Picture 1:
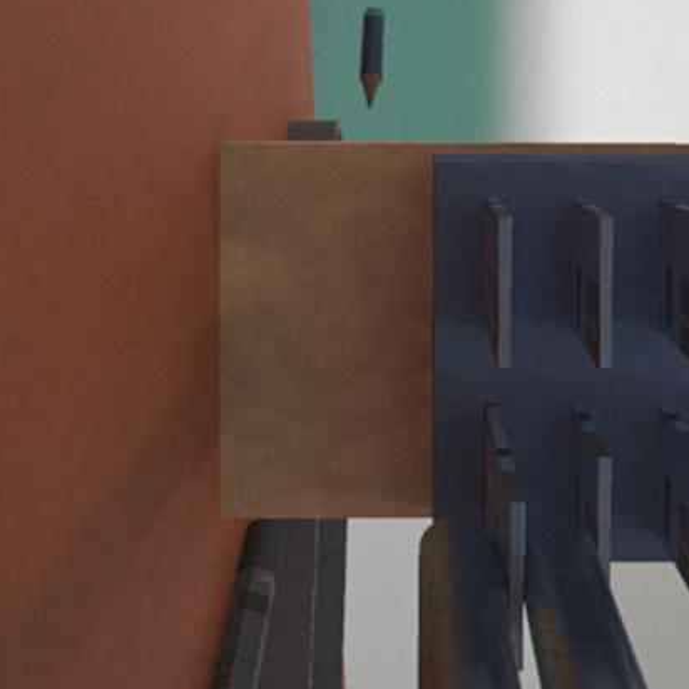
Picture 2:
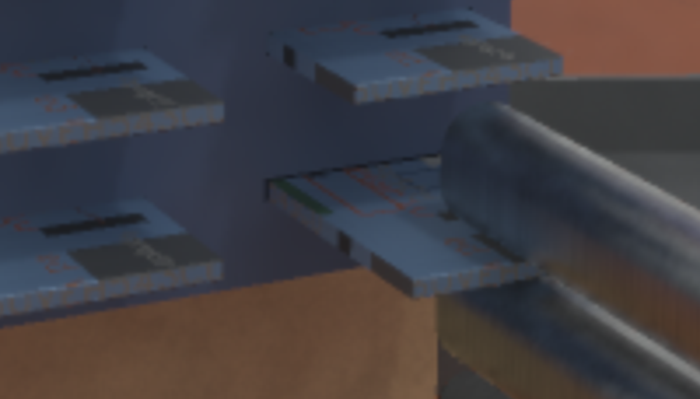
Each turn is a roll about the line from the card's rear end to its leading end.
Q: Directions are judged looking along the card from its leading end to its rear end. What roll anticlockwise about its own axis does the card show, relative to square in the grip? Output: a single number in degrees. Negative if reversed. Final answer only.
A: 0
